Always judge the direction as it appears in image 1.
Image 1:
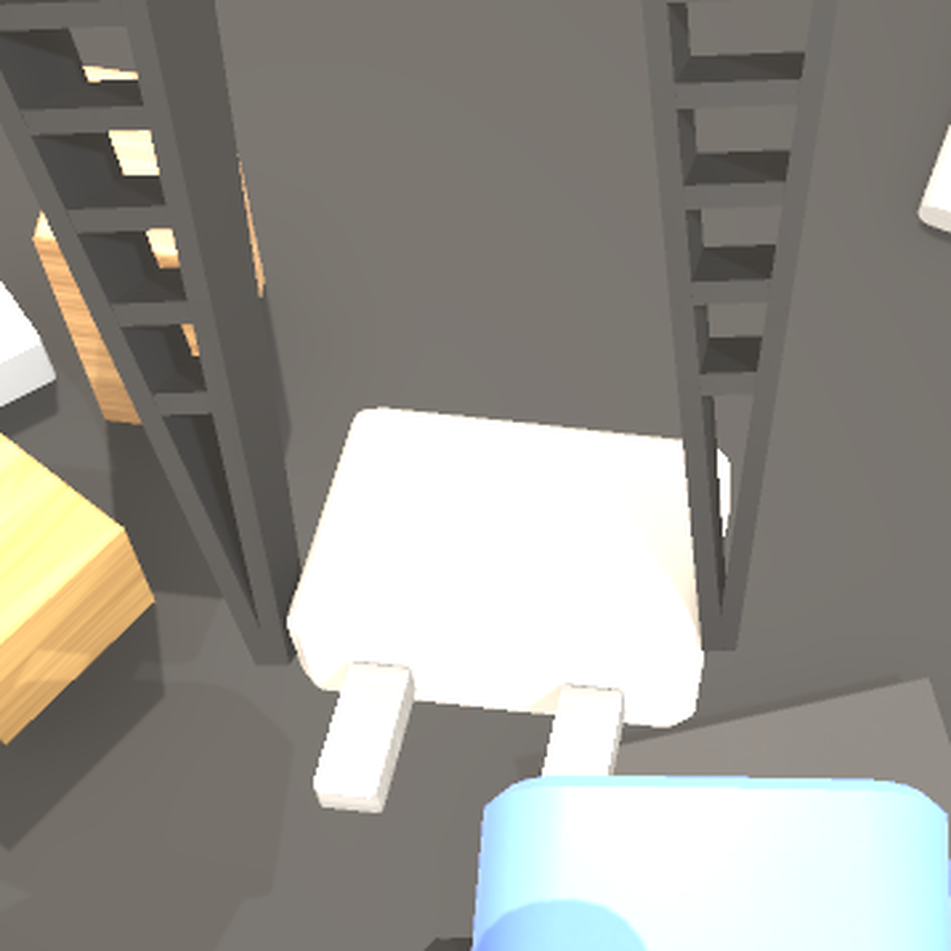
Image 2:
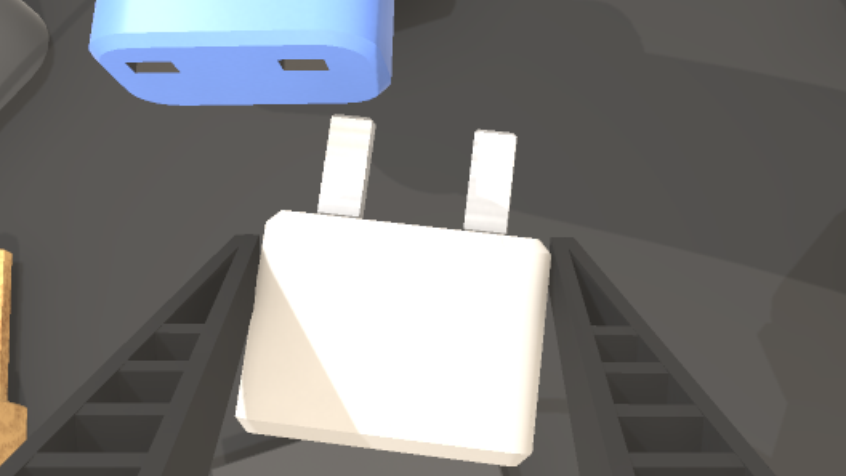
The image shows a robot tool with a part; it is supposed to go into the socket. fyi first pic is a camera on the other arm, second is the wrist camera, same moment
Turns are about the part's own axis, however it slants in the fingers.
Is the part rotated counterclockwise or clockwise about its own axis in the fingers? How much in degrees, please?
clockwise, 5°
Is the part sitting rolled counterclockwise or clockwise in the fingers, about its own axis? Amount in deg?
clockwise, 5°
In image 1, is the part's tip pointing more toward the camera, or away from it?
toward
